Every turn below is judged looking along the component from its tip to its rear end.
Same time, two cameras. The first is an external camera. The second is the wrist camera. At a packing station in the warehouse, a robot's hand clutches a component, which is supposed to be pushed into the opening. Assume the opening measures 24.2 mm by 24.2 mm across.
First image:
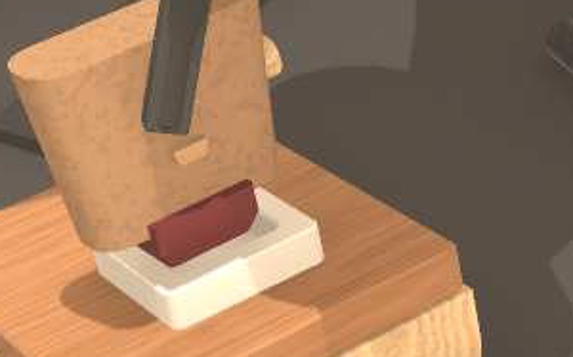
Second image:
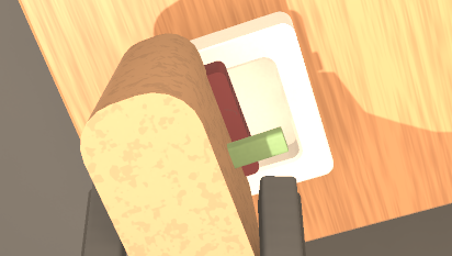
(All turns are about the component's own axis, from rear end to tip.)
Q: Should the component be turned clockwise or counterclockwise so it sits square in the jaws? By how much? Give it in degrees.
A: 21° counterclockwise
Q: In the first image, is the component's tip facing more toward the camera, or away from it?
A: Away
